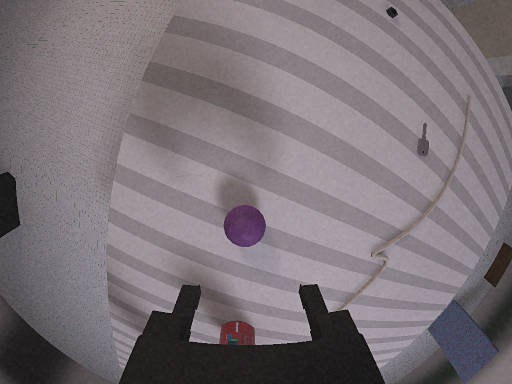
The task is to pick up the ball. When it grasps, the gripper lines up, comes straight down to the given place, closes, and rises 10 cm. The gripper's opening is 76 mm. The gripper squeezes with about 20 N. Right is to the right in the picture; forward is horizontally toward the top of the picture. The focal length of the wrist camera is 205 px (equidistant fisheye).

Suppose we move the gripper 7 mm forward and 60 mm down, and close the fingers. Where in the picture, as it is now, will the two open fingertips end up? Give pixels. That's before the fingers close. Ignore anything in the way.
(211, 242) and (287, 241)

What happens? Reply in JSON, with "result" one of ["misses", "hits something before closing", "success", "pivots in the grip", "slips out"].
{"result": "slips out"}

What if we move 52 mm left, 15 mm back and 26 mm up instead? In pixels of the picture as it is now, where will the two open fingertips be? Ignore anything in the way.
(135, 315) and (230, 328)

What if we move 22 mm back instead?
(204, 306) and (296, 306)
